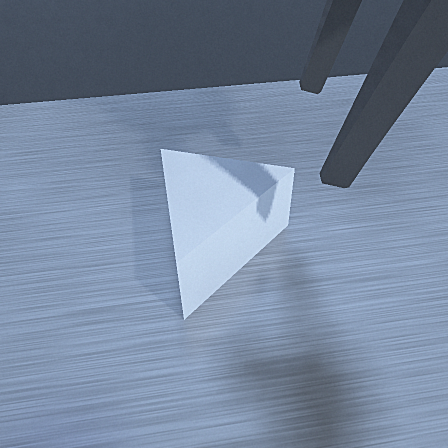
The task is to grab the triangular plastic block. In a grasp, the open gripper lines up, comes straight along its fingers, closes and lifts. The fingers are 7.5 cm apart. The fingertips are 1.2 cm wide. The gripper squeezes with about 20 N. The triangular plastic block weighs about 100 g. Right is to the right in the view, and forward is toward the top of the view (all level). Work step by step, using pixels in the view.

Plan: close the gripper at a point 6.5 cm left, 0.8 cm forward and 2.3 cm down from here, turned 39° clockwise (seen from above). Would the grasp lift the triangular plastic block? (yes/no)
Open fingertips: (128, 198) and (230, 132)
Their height above the table: 4.3 cm
Way in: clear.
Between the pads: nothing. They close 0.1 cm short of it.
Answer: no
